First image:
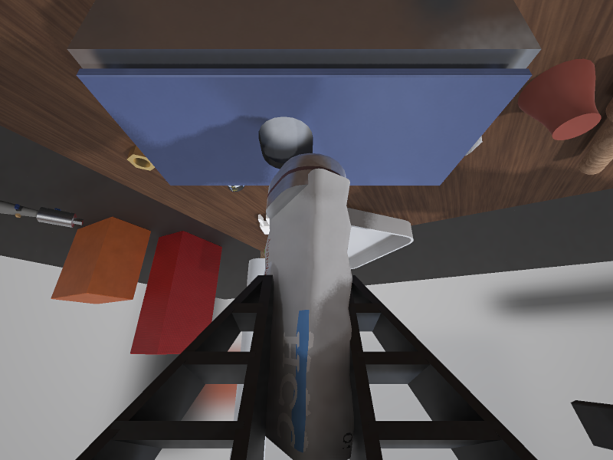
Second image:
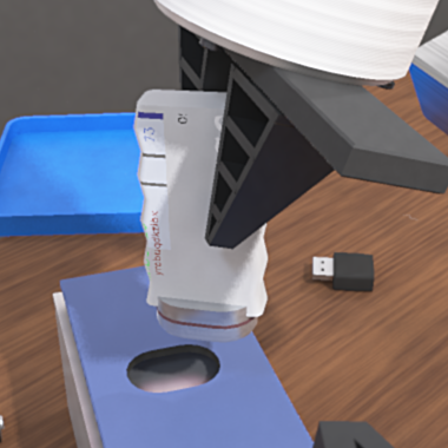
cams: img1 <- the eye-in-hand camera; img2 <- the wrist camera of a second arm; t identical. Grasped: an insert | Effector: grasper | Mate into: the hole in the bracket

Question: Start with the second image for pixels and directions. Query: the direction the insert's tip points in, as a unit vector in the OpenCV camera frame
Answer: [0.06, 0.85, 0.52]
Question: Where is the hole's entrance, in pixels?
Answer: (173, 367)
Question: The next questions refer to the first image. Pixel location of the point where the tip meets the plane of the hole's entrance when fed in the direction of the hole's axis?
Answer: (305, 129)
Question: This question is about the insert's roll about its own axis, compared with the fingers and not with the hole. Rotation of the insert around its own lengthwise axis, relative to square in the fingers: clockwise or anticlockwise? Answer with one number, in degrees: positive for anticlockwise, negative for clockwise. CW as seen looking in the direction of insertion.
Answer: -30
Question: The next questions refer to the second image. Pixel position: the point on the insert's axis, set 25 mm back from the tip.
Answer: (204, 242)
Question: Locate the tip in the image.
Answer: (207, 321)
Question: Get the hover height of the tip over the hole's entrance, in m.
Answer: 0.021
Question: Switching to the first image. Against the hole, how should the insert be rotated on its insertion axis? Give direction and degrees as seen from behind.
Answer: Anticlockwise 30°
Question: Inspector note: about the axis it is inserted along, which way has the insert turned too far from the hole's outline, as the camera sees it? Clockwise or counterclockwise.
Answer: clockwise
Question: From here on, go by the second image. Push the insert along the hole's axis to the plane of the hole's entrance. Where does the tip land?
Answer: (207, 377)
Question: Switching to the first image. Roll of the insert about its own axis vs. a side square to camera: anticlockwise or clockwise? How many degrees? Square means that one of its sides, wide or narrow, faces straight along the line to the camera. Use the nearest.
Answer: 28° clockwise
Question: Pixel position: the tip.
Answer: (305, 180)
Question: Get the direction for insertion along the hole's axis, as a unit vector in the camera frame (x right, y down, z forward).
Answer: [0.00, -0.91, 0.40]
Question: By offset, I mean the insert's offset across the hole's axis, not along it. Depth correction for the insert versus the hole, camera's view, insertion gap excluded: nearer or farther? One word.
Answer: farther
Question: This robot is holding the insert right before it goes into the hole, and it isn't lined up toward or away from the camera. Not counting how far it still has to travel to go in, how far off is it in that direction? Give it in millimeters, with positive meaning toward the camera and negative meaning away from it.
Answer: +9 mm
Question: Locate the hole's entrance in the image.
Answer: (286, 147)
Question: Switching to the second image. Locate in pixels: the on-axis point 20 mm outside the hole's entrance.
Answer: (171, 313)
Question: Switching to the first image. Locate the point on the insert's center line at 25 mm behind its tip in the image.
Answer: (301, 258)
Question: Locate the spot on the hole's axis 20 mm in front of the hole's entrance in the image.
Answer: (284, 193)
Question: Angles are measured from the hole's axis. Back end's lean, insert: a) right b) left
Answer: b
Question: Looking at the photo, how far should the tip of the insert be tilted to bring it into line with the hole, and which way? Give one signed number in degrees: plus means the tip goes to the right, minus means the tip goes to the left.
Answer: -3°
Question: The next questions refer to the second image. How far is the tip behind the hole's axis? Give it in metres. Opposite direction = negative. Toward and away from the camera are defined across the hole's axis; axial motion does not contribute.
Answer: -0.005
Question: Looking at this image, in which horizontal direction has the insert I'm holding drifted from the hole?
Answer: To the right.
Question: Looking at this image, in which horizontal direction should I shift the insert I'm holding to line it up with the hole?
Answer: To the left.
